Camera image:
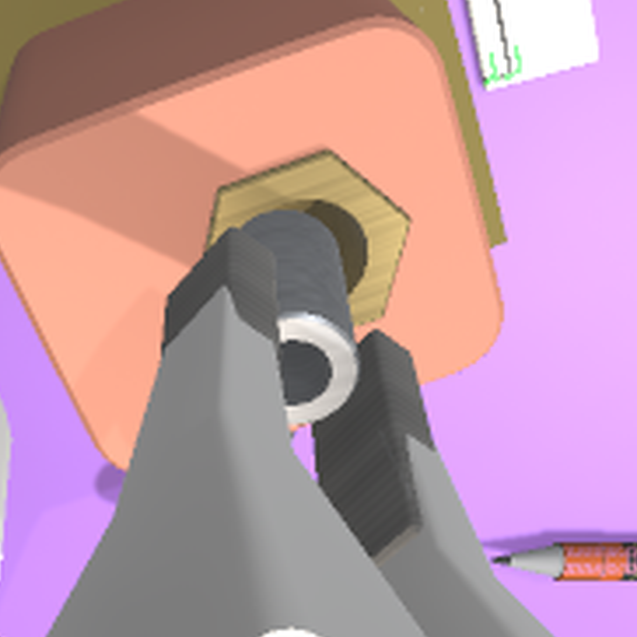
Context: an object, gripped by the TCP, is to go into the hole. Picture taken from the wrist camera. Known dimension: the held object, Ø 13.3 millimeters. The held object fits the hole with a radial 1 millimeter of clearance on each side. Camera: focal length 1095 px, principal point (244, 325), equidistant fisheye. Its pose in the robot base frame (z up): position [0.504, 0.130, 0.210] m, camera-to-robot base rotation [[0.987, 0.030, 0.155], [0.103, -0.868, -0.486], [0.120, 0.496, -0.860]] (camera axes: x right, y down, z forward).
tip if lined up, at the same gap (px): (306, 261)
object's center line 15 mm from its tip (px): (289, 328)
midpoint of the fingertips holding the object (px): (291, 326)
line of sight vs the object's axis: 28°
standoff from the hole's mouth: 0.9 mm
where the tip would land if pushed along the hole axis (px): (281, 257)
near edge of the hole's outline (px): (285, 203)
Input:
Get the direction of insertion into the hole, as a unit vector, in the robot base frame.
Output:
[0.00, 0.00, -1.00]
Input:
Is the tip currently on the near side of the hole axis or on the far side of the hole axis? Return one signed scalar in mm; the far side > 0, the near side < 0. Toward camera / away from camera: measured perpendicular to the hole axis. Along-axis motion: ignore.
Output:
-1.1
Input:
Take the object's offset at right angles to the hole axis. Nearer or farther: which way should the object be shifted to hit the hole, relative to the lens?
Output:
Farther
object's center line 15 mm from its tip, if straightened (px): (304, 325)
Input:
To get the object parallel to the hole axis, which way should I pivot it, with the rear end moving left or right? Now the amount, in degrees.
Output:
right, 6°
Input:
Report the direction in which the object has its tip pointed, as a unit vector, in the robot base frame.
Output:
[0.10, 0.04, -0.99]
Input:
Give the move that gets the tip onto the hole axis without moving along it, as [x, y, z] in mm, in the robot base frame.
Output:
[2.8, 0.0, 0.0]
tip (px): (282, 261)
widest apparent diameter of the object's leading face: 114 px
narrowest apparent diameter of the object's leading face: 100 px
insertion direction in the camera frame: [-0.12, -0.50, 0.86]
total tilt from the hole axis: 6°
